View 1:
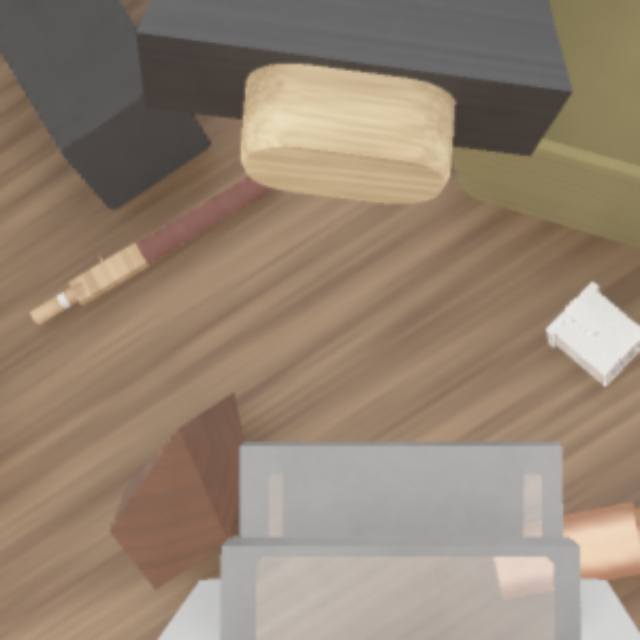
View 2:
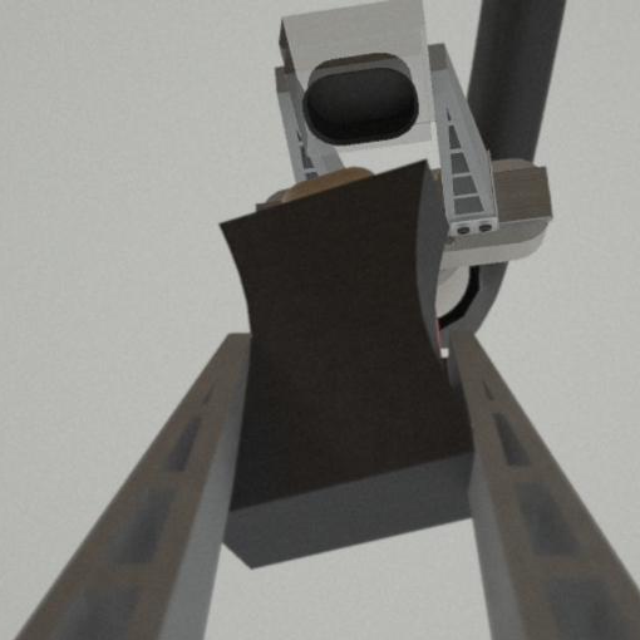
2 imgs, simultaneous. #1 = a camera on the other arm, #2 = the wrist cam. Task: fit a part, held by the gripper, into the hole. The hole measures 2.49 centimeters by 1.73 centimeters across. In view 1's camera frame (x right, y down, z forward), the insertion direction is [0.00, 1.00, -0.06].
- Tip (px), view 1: (344, 176)
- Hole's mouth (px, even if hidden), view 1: (403, 459)
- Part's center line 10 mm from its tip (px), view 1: (351, 84)
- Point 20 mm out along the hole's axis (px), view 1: (403, 271)
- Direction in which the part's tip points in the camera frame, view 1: [-0.07, 1.00, -0.06]
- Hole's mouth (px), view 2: (360, 108)
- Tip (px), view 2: (334, 199)
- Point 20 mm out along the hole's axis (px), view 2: (361, 160)
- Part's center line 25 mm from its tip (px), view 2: (340, 283)
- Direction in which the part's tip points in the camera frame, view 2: [-0.10, -0.75, 0.65]
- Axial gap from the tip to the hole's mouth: 29.6 mm
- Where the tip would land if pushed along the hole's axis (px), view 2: (336, 118)
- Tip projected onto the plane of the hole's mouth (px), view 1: (343, 456)
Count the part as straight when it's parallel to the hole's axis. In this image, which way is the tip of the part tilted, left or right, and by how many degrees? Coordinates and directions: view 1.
Left, 3.9 degrees
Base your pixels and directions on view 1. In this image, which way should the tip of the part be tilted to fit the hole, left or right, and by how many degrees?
Right, 3.9 degrees
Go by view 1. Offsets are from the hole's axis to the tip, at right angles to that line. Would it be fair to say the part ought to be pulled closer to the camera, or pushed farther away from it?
pushed
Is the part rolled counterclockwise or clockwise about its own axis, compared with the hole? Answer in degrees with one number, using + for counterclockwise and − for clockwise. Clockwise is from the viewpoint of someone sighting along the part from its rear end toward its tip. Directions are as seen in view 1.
9.1
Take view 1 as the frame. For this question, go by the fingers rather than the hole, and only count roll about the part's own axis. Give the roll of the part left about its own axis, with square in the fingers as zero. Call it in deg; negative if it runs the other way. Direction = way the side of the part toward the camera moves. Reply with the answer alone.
-18.0
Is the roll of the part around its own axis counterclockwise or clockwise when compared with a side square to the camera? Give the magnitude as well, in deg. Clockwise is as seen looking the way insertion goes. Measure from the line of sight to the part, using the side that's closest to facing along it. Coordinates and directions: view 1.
4.1° counterclockwise
